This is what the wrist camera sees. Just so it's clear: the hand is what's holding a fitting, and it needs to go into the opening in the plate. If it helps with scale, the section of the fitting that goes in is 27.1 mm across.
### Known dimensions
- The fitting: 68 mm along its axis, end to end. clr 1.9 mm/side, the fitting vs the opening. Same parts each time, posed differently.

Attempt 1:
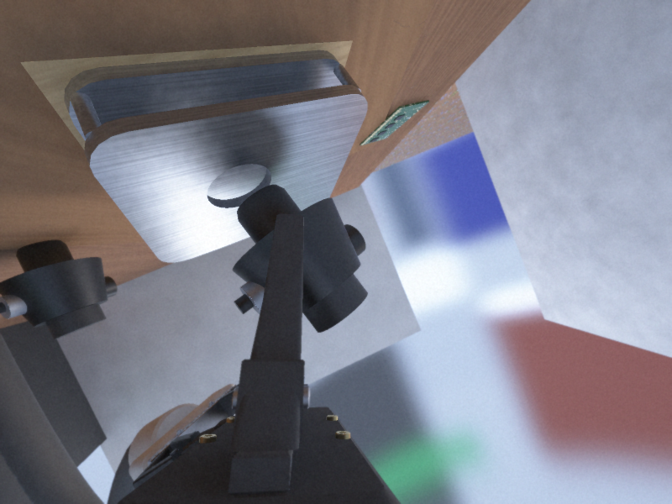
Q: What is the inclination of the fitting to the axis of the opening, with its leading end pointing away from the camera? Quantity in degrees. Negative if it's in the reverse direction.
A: -12

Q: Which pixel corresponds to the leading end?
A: (258, 200)

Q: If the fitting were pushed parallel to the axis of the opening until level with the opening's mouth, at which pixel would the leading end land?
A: (252, 189)

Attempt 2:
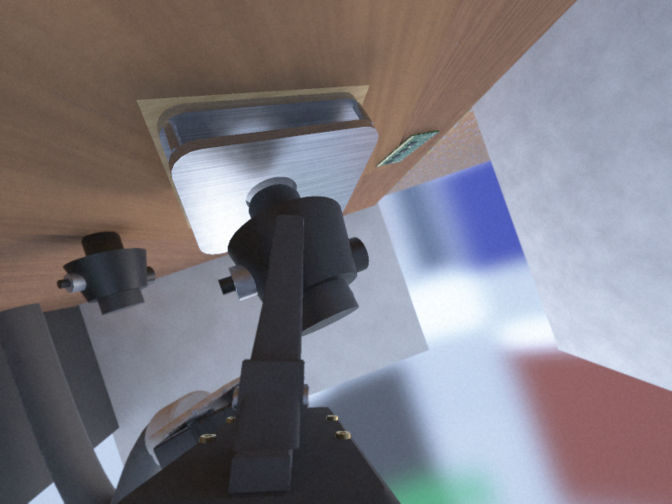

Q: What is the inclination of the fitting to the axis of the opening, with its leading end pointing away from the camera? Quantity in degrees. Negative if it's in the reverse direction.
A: 0

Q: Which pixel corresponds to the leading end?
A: (272, 199)

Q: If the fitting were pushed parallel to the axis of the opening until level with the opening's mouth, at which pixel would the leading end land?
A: (263, 180)

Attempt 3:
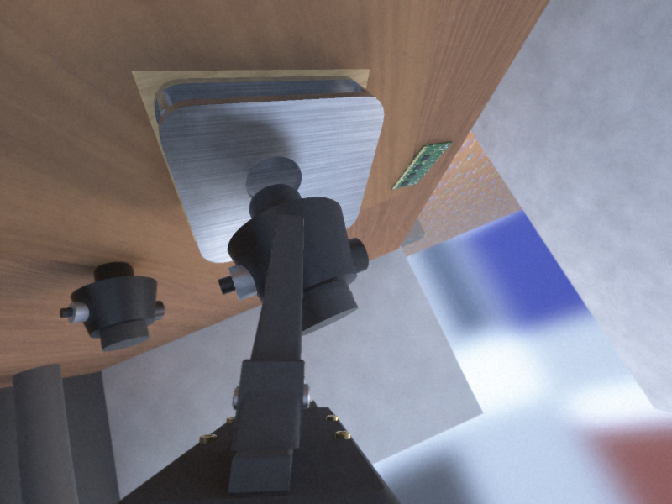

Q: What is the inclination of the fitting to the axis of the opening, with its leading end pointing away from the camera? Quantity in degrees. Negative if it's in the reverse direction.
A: -16

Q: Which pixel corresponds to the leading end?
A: (272, 199)

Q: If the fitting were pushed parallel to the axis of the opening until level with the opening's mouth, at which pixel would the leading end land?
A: (266, 185)
